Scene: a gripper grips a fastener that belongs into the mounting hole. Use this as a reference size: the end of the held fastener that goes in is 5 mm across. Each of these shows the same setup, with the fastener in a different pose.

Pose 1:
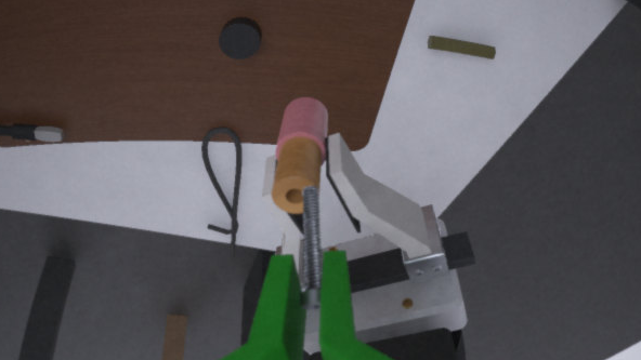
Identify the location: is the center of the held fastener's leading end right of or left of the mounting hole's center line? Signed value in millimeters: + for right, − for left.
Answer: 4.5
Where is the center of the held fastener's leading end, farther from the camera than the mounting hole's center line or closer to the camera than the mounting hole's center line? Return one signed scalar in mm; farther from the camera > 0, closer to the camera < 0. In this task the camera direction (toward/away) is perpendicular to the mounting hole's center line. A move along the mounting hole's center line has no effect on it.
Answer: -3.9

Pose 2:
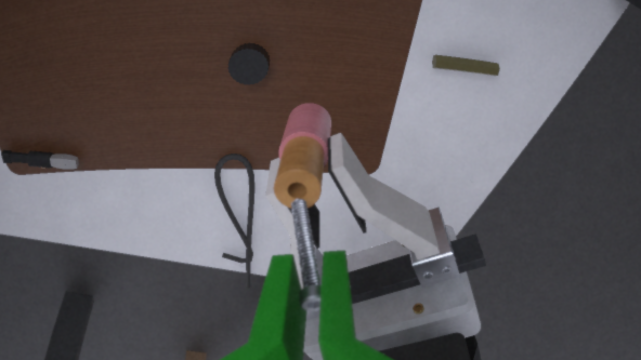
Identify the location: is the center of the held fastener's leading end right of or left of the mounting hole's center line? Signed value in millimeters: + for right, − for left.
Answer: 1.1
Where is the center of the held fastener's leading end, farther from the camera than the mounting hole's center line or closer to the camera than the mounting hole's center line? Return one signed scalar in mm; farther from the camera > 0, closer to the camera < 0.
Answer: 4.1

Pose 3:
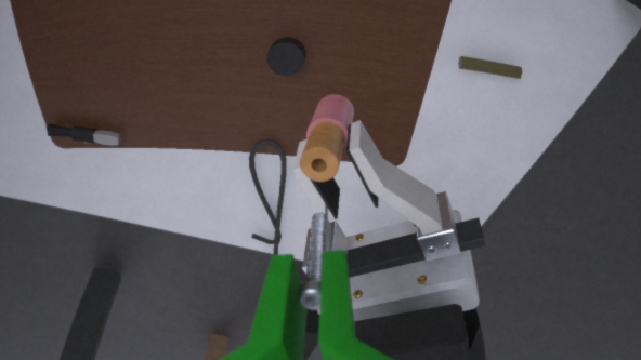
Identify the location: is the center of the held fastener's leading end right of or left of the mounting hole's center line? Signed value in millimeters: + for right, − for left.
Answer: 4.7
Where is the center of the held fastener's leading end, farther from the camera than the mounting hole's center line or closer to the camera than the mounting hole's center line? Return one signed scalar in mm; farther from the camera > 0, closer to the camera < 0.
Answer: 2.8

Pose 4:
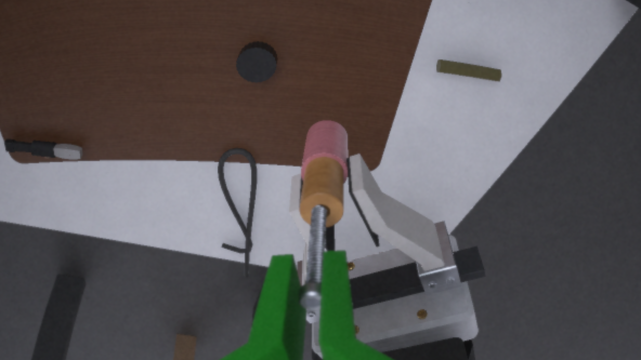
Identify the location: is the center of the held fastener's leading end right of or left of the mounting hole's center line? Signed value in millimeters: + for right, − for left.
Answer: -0.8
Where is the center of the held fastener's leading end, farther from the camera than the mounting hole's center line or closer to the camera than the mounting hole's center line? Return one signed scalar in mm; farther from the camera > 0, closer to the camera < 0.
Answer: -4.1
